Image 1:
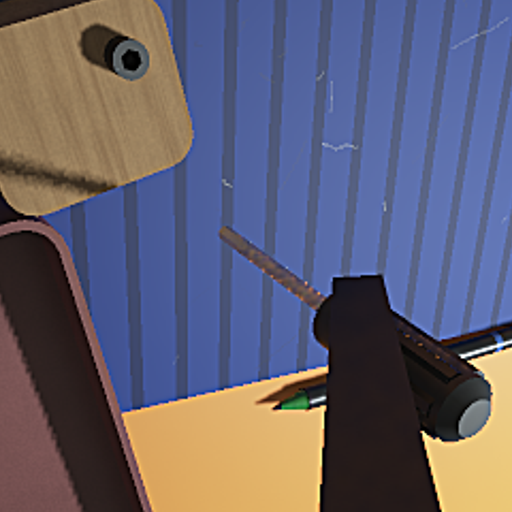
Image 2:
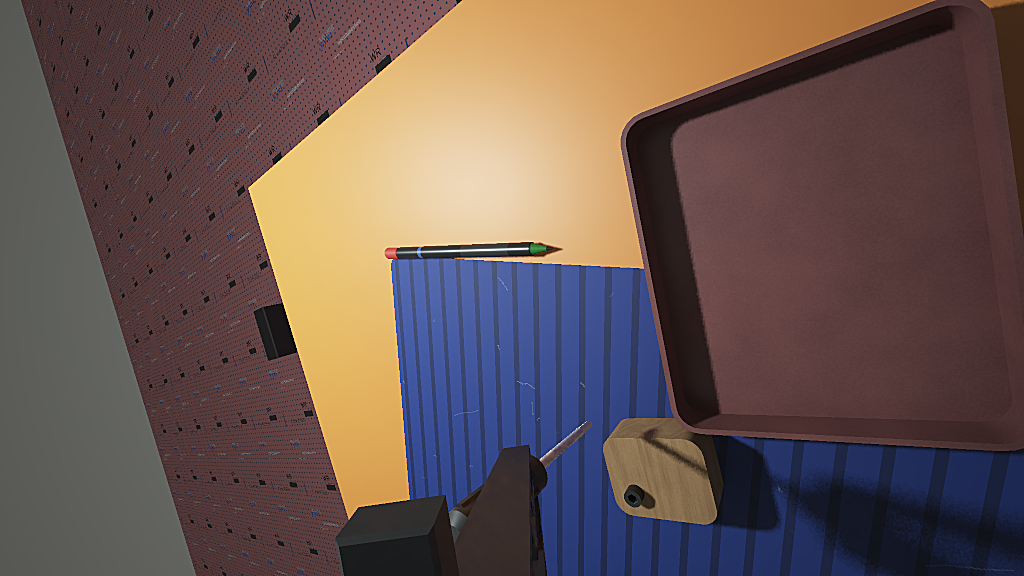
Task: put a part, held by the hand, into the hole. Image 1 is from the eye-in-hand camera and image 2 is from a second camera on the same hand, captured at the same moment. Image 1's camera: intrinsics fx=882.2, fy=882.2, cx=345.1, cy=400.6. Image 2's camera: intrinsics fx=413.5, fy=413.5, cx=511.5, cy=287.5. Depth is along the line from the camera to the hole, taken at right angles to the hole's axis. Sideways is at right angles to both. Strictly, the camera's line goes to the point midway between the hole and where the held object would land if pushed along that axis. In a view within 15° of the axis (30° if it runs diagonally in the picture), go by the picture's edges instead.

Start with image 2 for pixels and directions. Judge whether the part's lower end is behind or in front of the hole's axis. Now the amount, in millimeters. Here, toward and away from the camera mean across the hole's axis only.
in front, 26.9 mm

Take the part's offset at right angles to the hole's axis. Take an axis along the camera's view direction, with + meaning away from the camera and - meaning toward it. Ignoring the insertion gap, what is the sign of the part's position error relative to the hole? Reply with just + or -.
-

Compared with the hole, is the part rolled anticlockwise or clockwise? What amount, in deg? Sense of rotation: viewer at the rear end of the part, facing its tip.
Unclear from this view: somewhere between 12 degrees clockwise and 17 degrees anticlockwise. A closer look or another angle would help.

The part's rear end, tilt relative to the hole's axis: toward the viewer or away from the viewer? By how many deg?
toward, 1 degree

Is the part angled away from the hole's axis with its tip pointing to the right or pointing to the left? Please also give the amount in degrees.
right, 4 degrees

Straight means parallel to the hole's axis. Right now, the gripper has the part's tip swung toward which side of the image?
Right
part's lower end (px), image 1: [224, 232]
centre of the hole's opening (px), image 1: [131, 60]
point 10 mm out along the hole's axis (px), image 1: [148, 69]
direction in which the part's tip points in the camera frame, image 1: [-0.59, -0.49, 0.64]
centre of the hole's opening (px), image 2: [632, 499]
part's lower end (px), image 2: [589, 423]
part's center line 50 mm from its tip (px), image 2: [532, 471]
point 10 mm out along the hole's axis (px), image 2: [626, 511]
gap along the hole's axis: 9.7 mm
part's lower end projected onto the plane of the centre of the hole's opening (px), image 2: [596, 415]
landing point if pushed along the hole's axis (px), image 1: [207, 219]

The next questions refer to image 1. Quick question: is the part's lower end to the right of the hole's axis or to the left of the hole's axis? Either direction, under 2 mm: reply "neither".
right
